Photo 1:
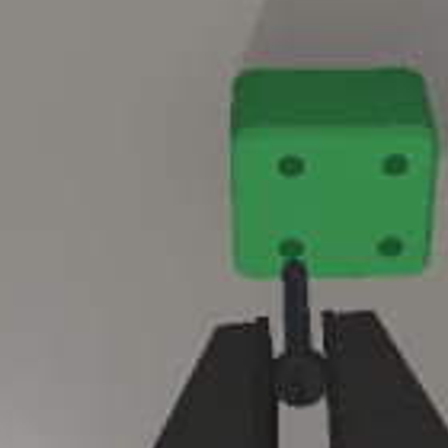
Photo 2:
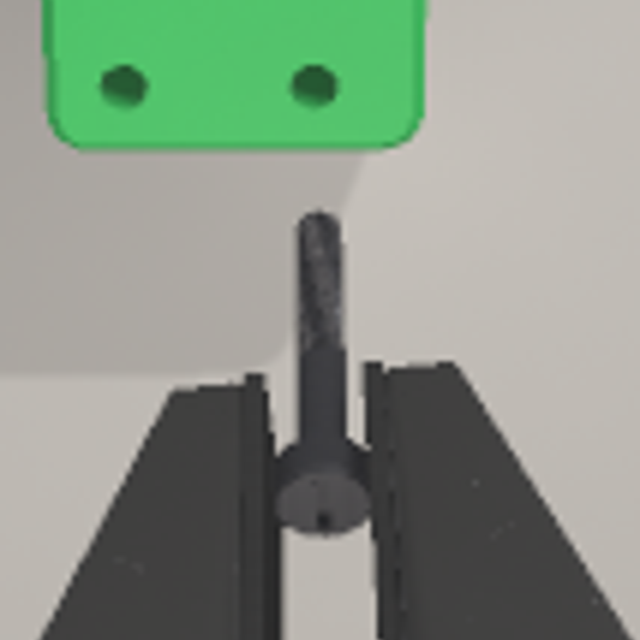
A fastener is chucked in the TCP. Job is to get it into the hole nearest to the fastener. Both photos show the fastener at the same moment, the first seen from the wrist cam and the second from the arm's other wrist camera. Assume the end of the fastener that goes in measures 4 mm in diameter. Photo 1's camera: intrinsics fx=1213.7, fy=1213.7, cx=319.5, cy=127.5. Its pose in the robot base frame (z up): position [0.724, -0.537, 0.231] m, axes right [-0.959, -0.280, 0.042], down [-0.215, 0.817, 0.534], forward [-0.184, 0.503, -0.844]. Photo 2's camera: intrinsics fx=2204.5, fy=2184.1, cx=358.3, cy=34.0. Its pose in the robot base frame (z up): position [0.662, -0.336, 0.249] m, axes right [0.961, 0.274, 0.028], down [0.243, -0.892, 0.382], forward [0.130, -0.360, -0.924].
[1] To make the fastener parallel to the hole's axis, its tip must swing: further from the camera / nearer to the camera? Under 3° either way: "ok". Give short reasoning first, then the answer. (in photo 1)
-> Tip at (294, 269)
30 mm back along its center line: (300, 373)
If it were straight, that would be at (299, 407)
The difference has a component of 31.0 px nearer to the camera
At about 5.33 px/mm, that's 31.0 / 5.33 = 5.8 mm
Its tail end leans asin(5.8 / 30) = 11° that way, so its tip points further from the camera
Answer: nearer
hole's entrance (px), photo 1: (291, 166)
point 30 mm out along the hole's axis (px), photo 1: (295, 272)
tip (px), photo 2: (319, 228)
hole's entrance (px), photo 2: (314, 86)
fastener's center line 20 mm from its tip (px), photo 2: (321, 386)
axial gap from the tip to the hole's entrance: 29.6 mm
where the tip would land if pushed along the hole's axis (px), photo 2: (315, 89)
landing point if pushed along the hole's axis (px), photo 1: (290, 165)
